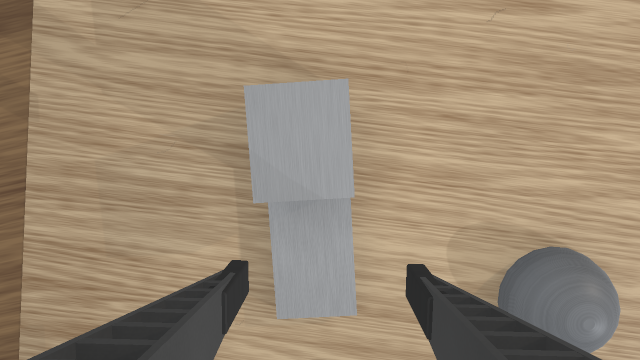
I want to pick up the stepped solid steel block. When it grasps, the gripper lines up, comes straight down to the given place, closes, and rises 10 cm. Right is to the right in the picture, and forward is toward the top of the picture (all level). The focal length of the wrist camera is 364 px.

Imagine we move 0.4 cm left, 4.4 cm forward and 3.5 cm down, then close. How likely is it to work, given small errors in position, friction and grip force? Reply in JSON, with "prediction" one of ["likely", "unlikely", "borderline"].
{"prediction": "borderline"}

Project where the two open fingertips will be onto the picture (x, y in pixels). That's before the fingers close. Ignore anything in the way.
(254, 162) and (384, 164)

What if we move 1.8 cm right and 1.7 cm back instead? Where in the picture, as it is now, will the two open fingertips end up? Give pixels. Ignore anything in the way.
(294, 317) and (450, 321)

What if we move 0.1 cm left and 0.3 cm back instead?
(247, 284) and (404, 287)

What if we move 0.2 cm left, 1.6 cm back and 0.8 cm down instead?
(250, 306) and (397, 309)

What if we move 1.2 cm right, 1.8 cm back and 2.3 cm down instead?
(286, 296) and (420, 299)

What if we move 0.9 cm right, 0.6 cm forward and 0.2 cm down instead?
(271, 260) and (426, 263)
